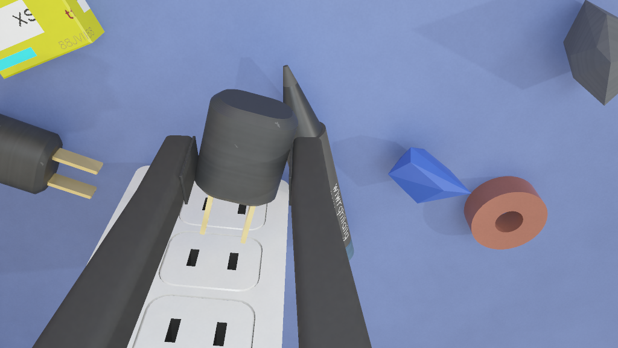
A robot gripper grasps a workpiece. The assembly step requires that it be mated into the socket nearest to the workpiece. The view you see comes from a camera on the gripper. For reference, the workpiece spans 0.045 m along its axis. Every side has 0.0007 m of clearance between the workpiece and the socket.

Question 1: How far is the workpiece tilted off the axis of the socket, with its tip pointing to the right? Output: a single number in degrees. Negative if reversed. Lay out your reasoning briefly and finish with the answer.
Tip at (223, 233)
30 mm back along its center line: (244, 150)
If it were straight, that would be at (227, 152)
The difference has a component of 17.9 px to the right
At about 3.58 px/mm, that's 17.9 / 3.58 = 5.0 mm
Its tail end leans asin(5.0 / 30) = 10° that way, so its tip points to the left
So: -10
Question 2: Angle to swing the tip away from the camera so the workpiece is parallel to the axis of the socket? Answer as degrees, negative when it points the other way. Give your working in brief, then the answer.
Tip at (223, 233)
30 mm back along its center line: (244, 150)
If it were straight, that would be at (227, 152)
The difference has a component of 4.6 px further from the camera
At about 1.89 px/mm, that's 4.6 / 1.89 = 2.4 mm
Its tail end leans asin(2.4 / 30) = 5° that way, so its tip points nearer to the camera
So: +5
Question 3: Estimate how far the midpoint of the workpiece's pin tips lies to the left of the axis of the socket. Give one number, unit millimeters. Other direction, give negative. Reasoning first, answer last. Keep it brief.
Tip at (223, 233), socket at (213, 259)
Gap along the axis ≈ 9.0 mm
Pushed straight in, it lands at (222, 254)
Its miss has a component of 9.4 px to the right
Scale that way ≈ 3.16 px/mm
Offset = 9.4 / 3.16 = 3.0 mm
So: -3.0
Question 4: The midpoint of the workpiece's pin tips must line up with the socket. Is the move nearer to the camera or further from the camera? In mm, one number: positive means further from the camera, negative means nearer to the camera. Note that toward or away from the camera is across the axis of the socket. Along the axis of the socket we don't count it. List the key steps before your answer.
Tip at (223, 233), socket at (213, 259)
Gap along the axis ≈ 9.0 mm
Pushed straight in, it lands at (222, 254)
Its miss has a component of 5.0 px further from the camera
Scale that way ≈ 2.22 px/mm
Offset = 5.0 / 2.22 = 2.3 mm
So: -2.3
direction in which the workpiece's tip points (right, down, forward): [-0.28, 0.85, 0.45]
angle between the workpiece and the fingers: 100 deg
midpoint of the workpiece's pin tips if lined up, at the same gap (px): (213, 238)
